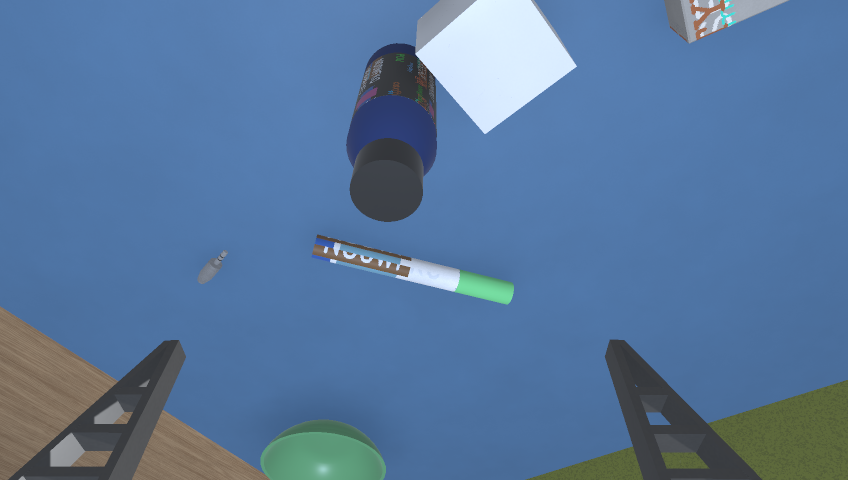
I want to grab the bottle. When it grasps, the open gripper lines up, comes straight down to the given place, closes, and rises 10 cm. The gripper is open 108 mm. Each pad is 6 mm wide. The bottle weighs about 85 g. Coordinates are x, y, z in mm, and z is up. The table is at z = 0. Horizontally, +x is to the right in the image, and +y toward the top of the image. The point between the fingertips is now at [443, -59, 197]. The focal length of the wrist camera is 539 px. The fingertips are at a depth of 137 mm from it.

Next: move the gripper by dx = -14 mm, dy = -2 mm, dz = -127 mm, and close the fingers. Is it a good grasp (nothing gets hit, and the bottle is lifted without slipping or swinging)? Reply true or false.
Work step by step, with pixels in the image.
Open fingertips: [255, 130] and [499, 129]
Their height above the table: 70 mm
Way in: clear.
The fingers overlap it by 45 mm from their tips.
Width at the pads: 40 mm
Once gripped, the pads press on it head-on.
Weight: about 85 g
Center of mass: [395, 120], 4 mm horizontally from the middle of where it's gripped
The pads can hold that.
Answer: true

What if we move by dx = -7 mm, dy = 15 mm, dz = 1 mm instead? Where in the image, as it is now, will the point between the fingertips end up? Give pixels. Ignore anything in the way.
[363, 308]
